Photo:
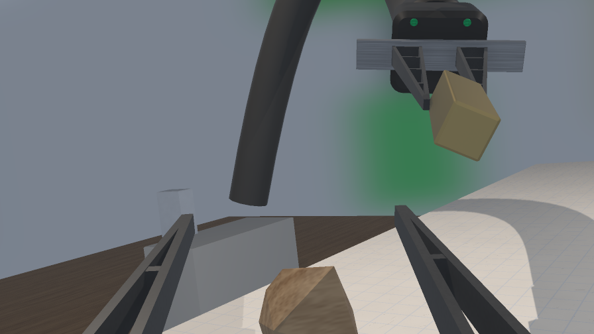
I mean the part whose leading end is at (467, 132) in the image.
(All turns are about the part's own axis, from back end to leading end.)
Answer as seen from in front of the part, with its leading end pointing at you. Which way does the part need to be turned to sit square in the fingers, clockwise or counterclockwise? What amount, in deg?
Counterclockwise, 21°
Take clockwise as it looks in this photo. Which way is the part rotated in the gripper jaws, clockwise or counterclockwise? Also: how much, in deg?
Clockwise, 21°
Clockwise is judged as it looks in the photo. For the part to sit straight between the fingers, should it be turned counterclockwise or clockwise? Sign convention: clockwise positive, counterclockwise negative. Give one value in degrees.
-21
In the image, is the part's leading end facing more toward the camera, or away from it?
Toward
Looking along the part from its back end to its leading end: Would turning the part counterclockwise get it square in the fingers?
No
